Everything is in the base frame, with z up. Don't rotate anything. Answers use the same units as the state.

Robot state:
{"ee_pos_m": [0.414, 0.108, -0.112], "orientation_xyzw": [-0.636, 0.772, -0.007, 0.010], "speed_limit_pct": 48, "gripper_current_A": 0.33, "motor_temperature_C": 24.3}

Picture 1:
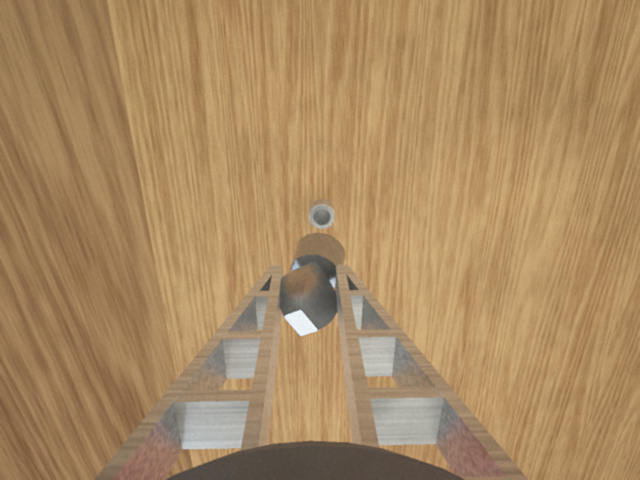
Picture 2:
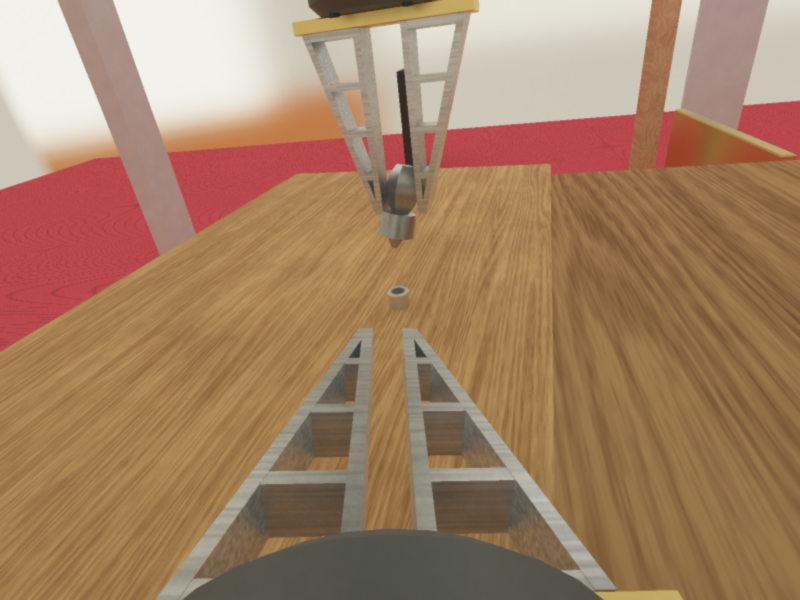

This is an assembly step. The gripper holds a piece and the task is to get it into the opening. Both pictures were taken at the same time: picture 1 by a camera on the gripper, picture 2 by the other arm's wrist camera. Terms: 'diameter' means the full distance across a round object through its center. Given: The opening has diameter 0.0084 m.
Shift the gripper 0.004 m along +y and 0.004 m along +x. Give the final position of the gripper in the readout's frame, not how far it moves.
[0.418, 0.112, -0.112]
